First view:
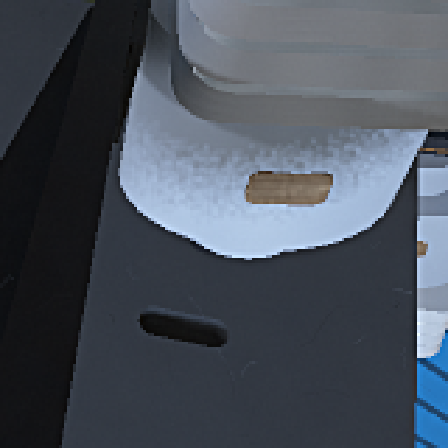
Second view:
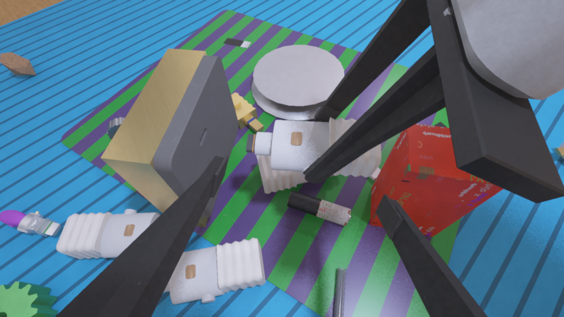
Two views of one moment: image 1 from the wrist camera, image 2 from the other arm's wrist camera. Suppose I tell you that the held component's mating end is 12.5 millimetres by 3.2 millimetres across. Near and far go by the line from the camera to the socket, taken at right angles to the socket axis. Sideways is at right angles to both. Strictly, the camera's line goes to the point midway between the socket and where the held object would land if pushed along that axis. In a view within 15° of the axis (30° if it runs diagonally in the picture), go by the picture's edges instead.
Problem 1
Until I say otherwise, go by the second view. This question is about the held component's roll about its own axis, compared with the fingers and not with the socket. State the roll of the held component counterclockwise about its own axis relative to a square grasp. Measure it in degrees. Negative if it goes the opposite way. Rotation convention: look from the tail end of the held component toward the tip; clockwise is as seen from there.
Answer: +10

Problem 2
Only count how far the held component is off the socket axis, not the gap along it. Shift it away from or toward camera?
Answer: Away

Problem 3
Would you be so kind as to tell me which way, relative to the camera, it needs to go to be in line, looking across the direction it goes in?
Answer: Away from the camera

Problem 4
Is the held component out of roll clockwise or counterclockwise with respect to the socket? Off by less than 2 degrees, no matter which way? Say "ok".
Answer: counterclockwise

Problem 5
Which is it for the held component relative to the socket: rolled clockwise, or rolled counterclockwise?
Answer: counterclockwise

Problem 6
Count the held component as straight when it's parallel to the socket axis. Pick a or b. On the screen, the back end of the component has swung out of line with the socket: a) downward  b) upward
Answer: b
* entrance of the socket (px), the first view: (184, 327)
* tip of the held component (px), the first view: (237, 242)
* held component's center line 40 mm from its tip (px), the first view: (296, 64)
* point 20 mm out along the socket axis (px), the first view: (211, 267)
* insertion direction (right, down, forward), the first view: [-0.21, 0.64, 0.74]
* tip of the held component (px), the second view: (247, 143)
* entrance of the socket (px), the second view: (203, 137)
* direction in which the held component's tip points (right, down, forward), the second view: [-1.00, -0.06, 0.08]
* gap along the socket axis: 30 mm
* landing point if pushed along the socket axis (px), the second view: (202, 138)
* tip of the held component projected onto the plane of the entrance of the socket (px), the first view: (192, 334)
